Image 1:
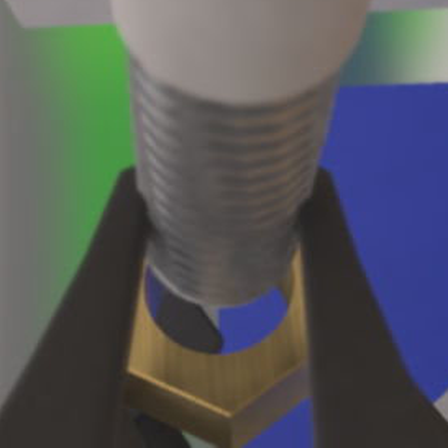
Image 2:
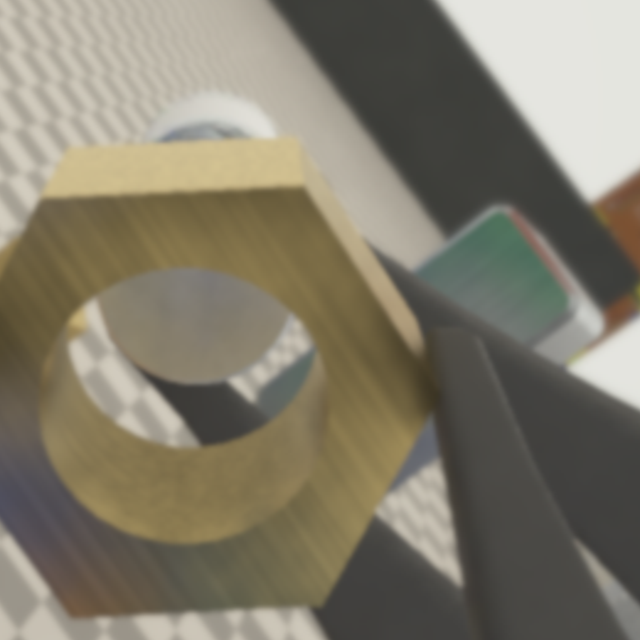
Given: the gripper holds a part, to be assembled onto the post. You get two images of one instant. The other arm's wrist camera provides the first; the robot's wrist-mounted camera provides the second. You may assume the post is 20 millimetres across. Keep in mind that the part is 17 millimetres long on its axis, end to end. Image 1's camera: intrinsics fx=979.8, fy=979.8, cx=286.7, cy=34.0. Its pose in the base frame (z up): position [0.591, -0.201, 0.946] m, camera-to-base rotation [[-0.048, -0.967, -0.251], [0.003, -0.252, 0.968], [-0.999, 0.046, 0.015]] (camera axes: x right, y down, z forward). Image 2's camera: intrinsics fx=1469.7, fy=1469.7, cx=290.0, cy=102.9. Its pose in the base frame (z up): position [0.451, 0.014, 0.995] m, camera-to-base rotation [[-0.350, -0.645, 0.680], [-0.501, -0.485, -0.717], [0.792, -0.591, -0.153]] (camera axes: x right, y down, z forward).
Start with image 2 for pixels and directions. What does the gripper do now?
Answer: Swing the part's rear end 5° up in the image, pivoting on its leading end. Then push it straight on.
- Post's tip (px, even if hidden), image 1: [221, 234]
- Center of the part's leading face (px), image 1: [219, 280]
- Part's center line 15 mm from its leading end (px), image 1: [222, 322]
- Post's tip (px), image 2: [198, 285]
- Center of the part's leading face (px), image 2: [193, 329]
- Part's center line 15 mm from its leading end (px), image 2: [185, 397]
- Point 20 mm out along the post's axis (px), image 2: [192, 341]
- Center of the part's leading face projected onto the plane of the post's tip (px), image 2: [197, 288]
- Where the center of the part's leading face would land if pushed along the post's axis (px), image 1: [222, 236]
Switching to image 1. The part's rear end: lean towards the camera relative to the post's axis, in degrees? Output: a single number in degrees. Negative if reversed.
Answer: +3
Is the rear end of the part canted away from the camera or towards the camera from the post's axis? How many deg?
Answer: Towards, 3°
